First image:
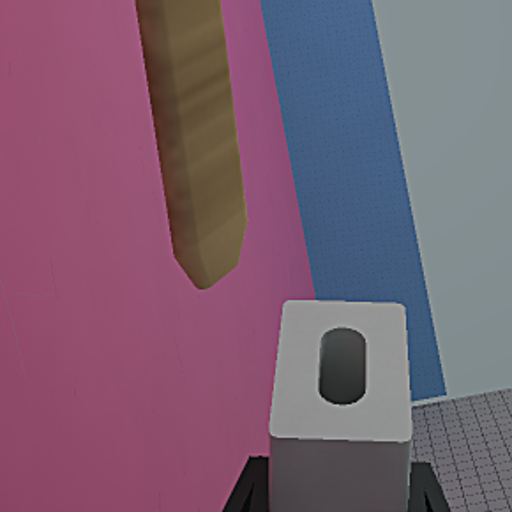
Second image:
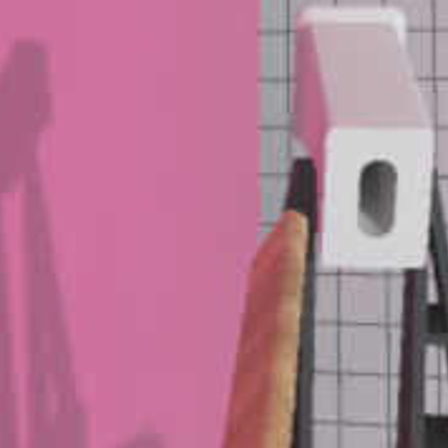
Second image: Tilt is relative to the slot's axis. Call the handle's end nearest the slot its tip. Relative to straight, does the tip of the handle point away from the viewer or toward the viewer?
away
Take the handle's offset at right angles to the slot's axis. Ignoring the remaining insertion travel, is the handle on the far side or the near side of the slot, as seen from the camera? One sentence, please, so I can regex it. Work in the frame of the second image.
It is on the near side.
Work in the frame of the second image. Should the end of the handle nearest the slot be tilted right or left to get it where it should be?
left
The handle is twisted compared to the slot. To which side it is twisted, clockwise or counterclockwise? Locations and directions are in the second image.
Clockwise
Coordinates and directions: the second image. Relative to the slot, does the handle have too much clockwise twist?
Yes.
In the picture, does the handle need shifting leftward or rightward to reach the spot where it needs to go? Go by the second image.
It needs shifting rightward.
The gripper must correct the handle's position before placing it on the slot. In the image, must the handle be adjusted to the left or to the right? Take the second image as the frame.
To the right
